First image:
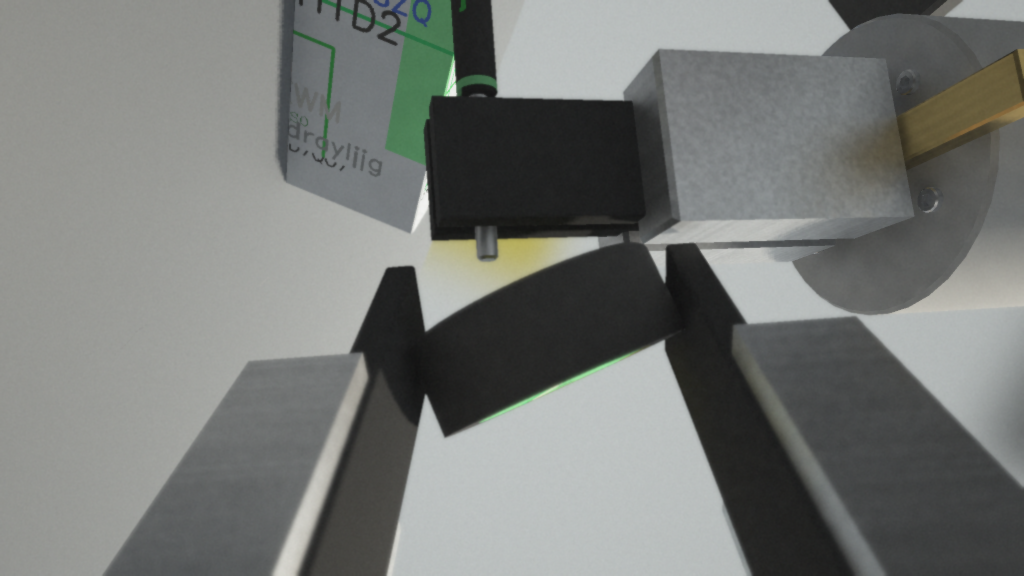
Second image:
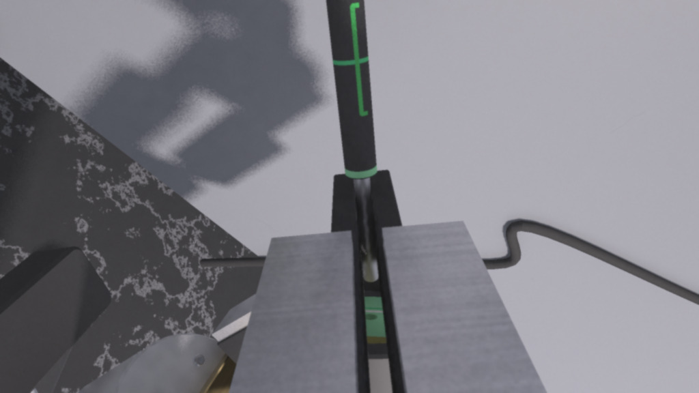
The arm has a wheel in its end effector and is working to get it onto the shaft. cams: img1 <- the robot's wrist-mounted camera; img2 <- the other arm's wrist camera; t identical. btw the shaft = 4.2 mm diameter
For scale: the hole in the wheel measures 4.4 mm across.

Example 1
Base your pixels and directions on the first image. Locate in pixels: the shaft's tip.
[487, 260]
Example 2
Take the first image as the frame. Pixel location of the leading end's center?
[527, 300]
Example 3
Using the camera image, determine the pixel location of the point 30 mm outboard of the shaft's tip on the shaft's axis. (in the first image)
[498, 420]
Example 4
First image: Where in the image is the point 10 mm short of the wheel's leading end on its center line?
[549, 348]
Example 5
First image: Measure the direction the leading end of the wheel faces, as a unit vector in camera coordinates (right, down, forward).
[-0.41, -0.90, 0.16]
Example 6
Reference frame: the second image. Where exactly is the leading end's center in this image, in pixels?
[369, 316]
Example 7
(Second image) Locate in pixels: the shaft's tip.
[371, 278]
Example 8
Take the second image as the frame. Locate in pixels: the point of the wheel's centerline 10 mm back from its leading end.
[369, 350]
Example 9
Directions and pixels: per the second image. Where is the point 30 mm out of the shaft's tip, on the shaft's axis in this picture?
[378, 355]
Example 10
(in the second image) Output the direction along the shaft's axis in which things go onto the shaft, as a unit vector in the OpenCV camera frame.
[-0.10, -0.88, -0.46]
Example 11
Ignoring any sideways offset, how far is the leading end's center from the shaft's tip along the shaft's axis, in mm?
8.2 mm
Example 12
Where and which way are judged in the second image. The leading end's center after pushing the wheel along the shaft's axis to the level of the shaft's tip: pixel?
[367, 294]
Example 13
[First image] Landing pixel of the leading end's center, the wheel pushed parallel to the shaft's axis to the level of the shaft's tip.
[524, 258]
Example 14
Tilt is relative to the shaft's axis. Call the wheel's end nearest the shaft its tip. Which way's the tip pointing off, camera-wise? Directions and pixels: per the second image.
Away from the camera.
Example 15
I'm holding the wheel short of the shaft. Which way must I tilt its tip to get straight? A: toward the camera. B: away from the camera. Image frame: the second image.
A
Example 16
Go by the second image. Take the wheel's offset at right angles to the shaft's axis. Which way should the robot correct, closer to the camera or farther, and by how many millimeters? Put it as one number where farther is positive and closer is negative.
+6.7 mm
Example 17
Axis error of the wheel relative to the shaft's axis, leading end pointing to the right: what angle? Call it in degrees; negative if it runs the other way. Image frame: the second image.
5.5
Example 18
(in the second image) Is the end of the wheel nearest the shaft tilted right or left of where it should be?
right
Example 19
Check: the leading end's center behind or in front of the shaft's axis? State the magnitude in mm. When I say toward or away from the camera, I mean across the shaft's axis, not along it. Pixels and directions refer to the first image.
0.2 mm behind
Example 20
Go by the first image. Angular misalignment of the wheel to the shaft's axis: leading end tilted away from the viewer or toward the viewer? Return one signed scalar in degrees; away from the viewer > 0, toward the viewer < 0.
0.8
